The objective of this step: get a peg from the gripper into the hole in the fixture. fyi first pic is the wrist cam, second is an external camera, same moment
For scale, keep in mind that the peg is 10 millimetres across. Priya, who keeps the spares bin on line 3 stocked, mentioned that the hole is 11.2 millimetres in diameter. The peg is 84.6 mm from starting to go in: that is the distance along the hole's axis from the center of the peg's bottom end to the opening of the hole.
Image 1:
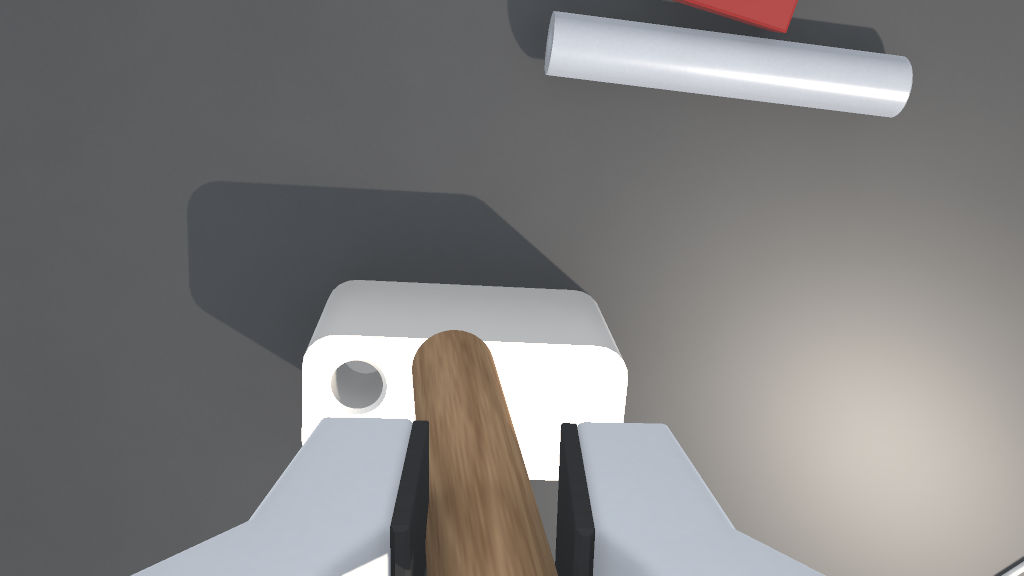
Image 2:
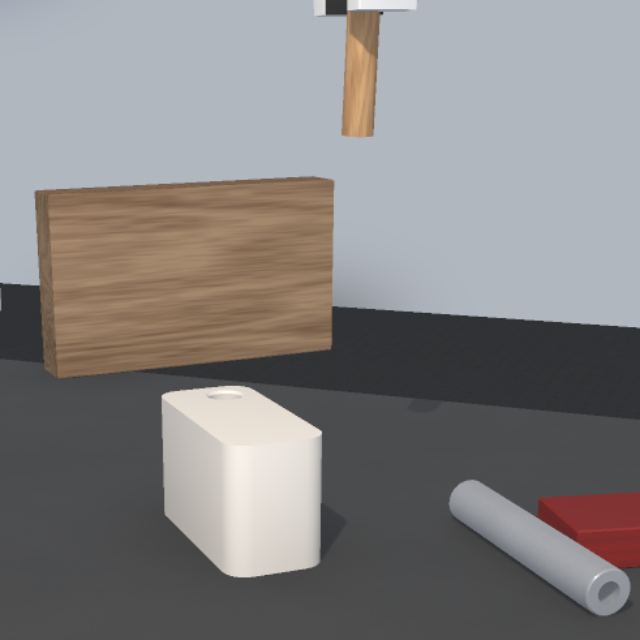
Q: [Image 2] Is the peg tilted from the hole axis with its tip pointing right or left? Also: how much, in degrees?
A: Left, 1.5°
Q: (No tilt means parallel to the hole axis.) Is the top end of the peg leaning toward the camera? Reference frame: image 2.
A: Yes
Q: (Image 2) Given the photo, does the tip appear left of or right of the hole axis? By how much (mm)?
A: Right, 42.5 mm
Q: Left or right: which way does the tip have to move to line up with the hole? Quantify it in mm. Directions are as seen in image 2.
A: Left, 42.5 mm
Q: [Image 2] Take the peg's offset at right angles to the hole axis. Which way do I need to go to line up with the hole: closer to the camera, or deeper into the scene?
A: Deeper into the scene.
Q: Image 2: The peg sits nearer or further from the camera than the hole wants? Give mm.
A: Nearer, 2.4 mm.
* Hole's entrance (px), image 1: (356, 386)
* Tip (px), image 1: (453, 368)
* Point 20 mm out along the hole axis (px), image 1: (346, 425)
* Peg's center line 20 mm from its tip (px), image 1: (466, 441)
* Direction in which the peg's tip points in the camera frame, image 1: [-0.13, -0.29, 0.95]
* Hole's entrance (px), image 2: (225, 395)
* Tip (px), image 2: (357, 135)
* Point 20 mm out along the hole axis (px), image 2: (224, 336)
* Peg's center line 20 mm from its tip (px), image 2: (360, 68)
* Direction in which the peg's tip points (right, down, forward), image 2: [-0.02, 0.92, 0.39]
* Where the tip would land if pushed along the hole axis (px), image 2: (351, 397)
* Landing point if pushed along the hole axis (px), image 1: (454, 218)
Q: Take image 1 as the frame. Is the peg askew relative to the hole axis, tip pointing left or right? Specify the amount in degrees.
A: Left, 4.0°
